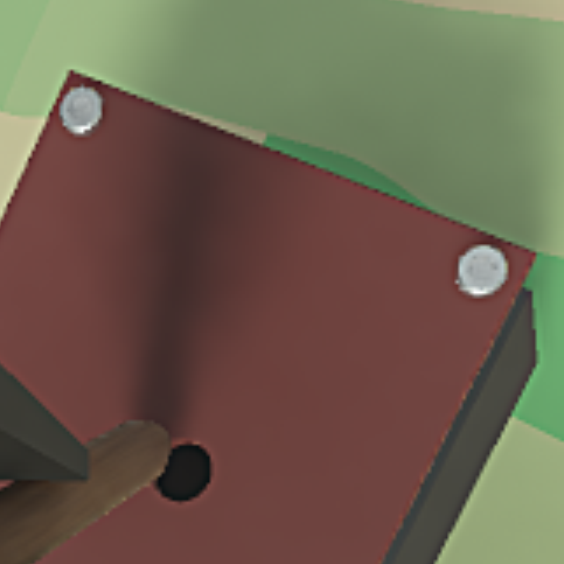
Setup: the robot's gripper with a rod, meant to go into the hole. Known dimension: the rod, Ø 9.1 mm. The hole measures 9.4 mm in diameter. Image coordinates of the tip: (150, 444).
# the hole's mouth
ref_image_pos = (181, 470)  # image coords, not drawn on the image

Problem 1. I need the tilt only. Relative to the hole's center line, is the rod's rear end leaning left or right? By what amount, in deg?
7 degrees left

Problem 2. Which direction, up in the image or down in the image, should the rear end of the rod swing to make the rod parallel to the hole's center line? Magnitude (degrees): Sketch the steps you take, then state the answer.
Tip at (150, 444)
30 mm back along its center line: (66, 495)
If it were straight, that would be at (90, 397)
The difference has a component of 93.0 px down in the image
At about 8.15 px/mm, that's 93.0 / 8.15 = 11.4 mm
Its rear end leans asin(11.4 / 30) = 22° that way, so its tip points up in the image
=> 22 degrees up

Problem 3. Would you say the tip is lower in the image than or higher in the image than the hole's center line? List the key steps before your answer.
Tip at (150, 444), hole at (181, 470)
Gap along the axis ≈ 3.2 mm
Pushed straight in, it lands at (156, 448)
Its miss has a component of 23.4 px up in the image
Scale that way ≈ 6.74 px/mm
Offset = 23.4 / 6.74 = 3.5 mm
=> higher

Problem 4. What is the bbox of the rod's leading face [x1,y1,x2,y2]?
[131, 422, 171, 465]

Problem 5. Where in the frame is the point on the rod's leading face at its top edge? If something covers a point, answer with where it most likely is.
(147, 422)

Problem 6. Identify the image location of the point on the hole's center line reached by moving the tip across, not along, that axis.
(176, 466)

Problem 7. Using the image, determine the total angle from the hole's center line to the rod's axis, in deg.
24
